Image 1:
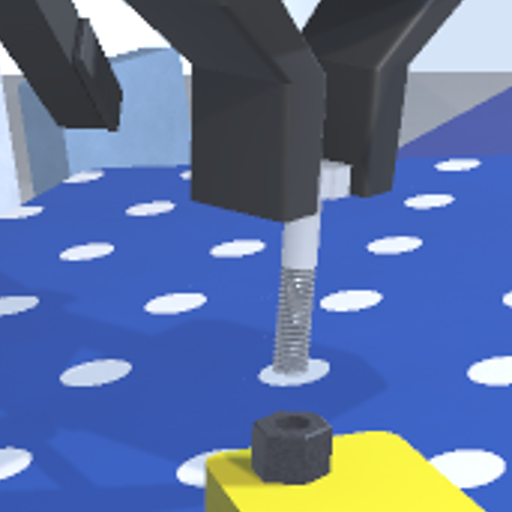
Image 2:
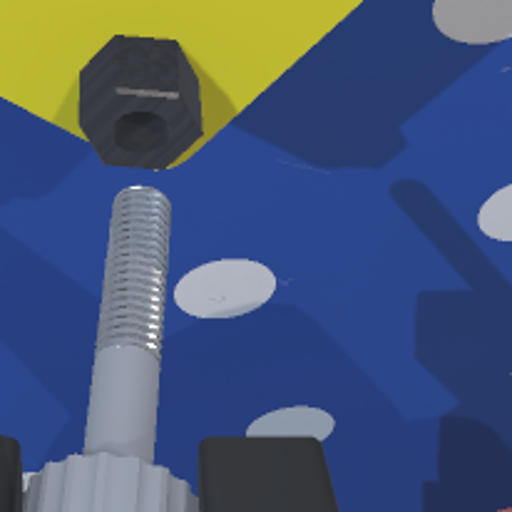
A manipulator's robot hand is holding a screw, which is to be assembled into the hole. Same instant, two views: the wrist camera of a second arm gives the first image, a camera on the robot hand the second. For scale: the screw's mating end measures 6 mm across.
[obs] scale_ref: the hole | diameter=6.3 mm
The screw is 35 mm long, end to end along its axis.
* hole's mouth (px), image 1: (292, 423)
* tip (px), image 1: (289, 371)
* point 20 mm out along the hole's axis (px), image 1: (294, 307)
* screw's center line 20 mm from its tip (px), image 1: (299, 252)
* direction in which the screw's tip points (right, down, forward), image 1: [-0.10, 0.99, 0.09]
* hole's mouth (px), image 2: (140, 132)
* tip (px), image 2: (142, 204)
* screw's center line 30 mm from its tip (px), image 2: (113, 503)
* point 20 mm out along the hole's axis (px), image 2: (144, 296)
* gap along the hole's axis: 8.9 mm
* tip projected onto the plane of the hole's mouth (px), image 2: (140, 136)
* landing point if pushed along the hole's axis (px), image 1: (289, 422)
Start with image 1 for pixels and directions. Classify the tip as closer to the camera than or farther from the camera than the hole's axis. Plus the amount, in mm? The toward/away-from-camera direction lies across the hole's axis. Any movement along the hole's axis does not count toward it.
farther, 0.4 mm
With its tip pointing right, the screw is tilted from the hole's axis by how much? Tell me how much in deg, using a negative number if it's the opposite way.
-4
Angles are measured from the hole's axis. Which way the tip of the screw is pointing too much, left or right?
It points too much to the left.
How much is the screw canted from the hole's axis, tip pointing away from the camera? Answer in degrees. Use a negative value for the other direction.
-4
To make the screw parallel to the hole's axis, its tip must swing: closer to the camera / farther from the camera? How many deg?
farther, 4°
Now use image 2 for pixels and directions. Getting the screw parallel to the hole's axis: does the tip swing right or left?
left
